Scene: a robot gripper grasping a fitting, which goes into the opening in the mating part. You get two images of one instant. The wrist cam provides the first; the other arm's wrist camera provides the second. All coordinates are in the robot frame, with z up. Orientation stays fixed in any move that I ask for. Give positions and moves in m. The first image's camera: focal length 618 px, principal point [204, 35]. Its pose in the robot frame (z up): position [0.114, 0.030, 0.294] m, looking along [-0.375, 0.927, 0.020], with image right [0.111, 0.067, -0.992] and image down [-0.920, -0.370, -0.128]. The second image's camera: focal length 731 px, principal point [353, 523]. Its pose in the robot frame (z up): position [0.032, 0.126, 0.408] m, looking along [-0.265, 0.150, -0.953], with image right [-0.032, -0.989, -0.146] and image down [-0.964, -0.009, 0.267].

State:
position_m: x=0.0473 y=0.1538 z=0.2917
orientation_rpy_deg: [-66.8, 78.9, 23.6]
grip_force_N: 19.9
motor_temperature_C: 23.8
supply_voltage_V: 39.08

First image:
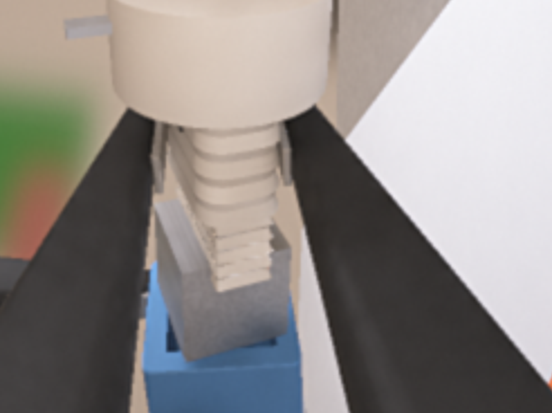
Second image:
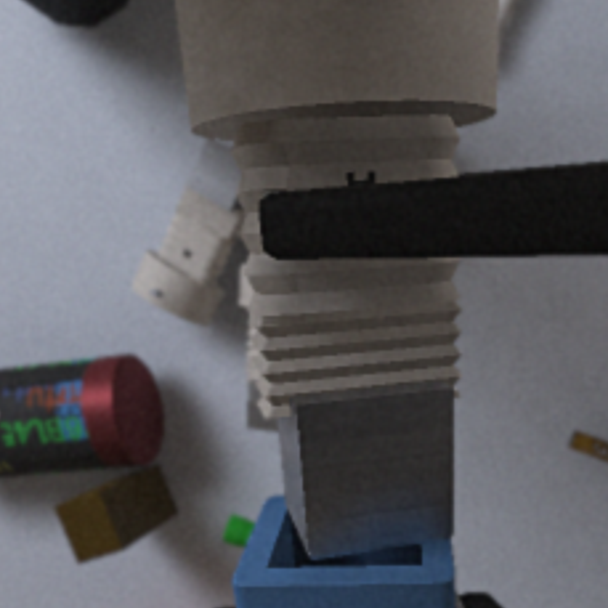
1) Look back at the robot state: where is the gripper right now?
x=0.0473 y=0.1538 z=0.2917

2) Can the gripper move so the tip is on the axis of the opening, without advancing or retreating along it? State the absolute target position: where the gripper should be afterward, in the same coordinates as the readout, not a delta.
x=0.0473 y=0.1567 z=0.2919
